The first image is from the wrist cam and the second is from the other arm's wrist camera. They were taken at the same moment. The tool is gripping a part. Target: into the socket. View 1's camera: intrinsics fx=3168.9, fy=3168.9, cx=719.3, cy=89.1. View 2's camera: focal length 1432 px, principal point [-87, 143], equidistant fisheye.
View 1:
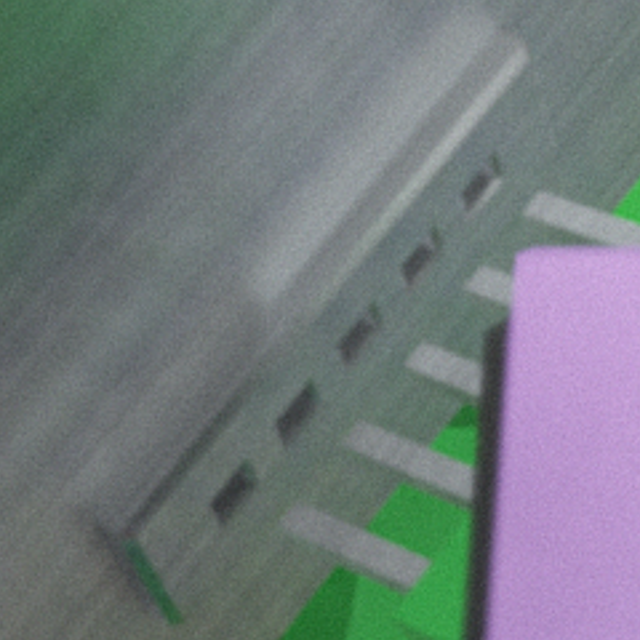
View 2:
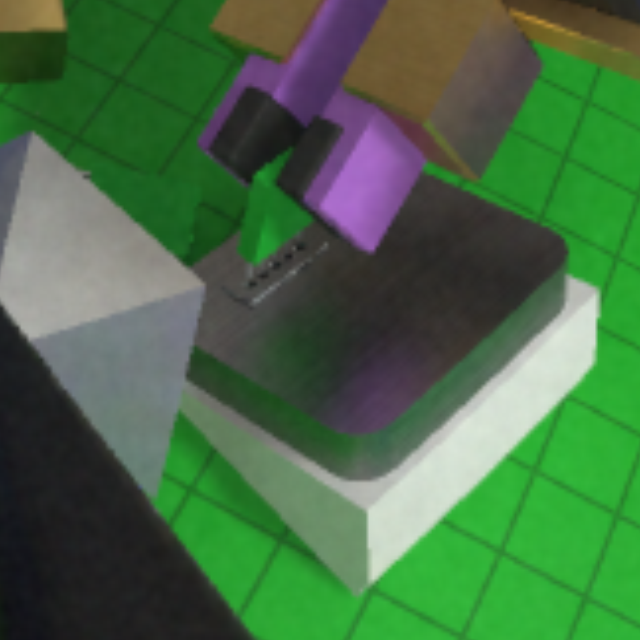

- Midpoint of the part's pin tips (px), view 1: [418, 362]
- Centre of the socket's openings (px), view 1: [360, 336]
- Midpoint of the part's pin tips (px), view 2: [273, 257]
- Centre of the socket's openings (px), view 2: [275, 265]
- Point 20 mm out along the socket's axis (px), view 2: [264, 183]
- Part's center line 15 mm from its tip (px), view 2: [284, 211]
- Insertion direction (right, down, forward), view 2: [0.25, 0.81, 0.53]
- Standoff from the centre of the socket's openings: 2 mm
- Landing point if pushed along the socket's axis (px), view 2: [274, 266]
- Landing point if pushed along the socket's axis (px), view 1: [366, 330]
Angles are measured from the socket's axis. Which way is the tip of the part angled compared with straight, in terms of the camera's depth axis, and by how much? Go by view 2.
Away from the camera, 17°
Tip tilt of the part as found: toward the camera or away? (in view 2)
As found, the tip is tilted 17° away from the camera.
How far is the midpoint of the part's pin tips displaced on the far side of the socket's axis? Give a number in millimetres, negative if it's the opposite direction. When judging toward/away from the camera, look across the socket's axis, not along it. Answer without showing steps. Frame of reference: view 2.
0
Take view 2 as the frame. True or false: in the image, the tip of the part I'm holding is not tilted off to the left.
False
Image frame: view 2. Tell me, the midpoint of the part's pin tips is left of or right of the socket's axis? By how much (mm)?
0 mm
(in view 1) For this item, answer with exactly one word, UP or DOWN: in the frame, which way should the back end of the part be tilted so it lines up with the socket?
DOWN
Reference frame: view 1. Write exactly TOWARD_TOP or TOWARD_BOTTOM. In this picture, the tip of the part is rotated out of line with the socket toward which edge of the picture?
TOWARD_BOTTOM
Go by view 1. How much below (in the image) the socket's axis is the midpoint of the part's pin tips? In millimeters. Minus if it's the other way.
0
